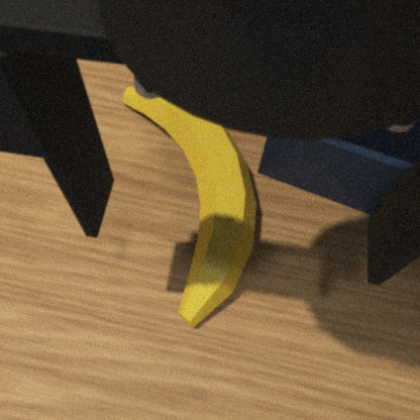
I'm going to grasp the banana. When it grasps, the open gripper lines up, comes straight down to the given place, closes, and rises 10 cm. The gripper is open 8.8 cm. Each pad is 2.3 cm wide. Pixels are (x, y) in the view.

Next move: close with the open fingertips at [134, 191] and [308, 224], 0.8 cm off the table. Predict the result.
It's held firmly, and lifts cleanly.
